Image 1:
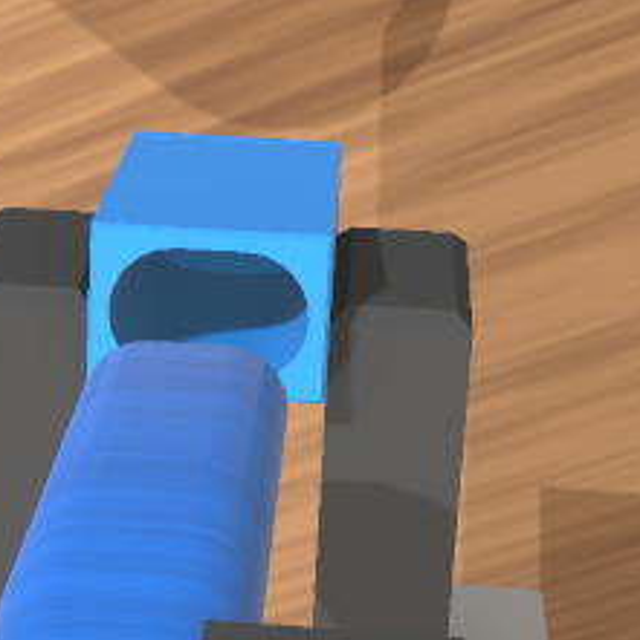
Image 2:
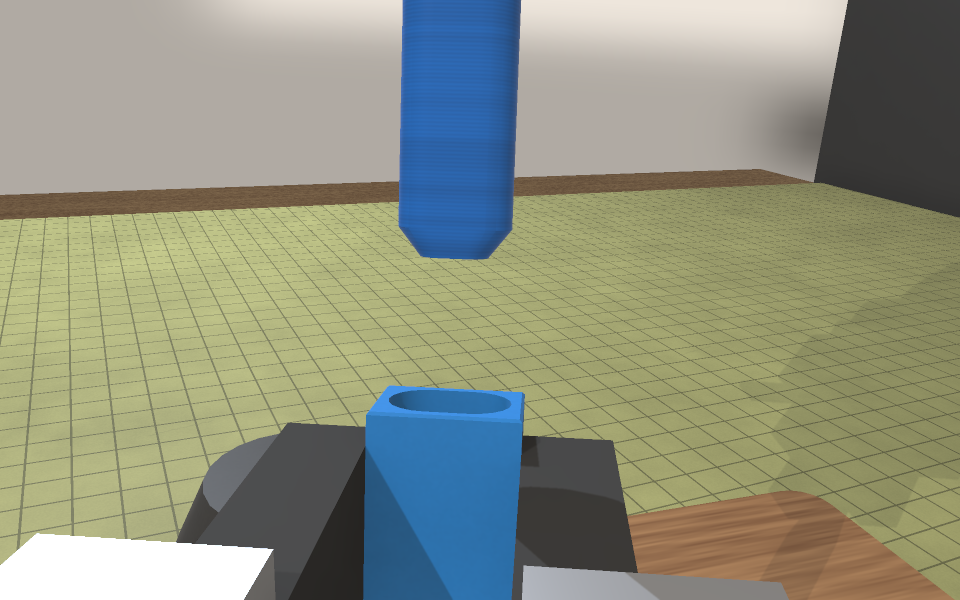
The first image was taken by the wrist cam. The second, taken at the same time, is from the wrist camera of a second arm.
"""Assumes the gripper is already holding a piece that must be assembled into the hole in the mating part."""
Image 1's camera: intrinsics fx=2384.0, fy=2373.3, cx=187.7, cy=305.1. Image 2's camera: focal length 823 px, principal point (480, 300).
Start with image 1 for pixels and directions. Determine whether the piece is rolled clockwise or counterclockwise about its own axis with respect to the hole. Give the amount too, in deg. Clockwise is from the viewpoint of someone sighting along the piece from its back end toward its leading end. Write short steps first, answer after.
Across its leading end, its midline runs from (129, 385) to (249, 392)
Matched to the hole, that would run from (129, 385) to (249, 392)
So it's rolled about 0°
Final answer: 0°
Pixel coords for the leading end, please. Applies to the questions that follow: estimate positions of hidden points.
(189, 389)
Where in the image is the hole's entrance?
(208, 315)
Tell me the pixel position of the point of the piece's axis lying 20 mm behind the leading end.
(167, 478)
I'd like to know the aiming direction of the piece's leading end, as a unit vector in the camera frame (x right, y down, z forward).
[0.08, -0.28, 0.96]
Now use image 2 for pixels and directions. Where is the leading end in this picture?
(454, 256)
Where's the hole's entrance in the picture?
(450, 401)
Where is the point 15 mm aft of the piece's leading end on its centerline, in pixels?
(457, 145)
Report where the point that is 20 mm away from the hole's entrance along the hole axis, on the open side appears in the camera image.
(454, 259)
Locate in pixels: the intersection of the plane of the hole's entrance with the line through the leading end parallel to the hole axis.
(450, 401)
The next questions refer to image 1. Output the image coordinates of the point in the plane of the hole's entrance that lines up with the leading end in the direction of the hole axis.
(208, 315)
